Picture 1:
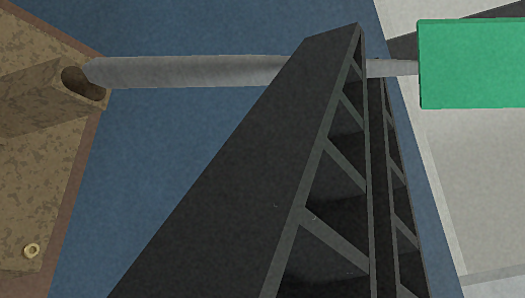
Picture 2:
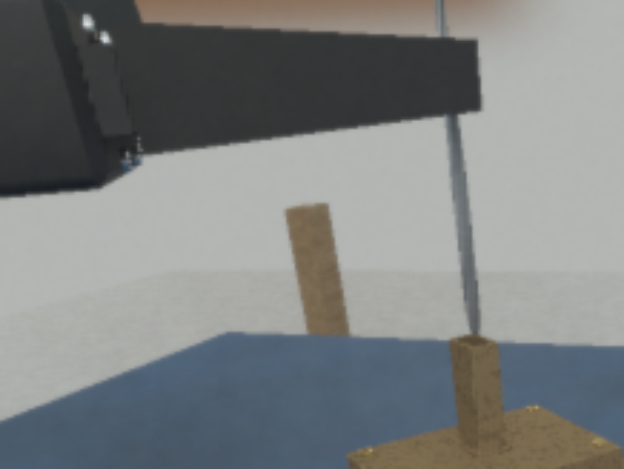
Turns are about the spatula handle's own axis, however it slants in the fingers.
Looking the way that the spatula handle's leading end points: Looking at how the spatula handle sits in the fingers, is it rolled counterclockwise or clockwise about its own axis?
clockwise

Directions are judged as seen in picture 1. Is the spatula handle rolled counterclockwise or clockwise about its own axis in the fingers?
clockwise

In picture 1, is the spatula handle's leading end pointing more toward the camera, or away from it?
away
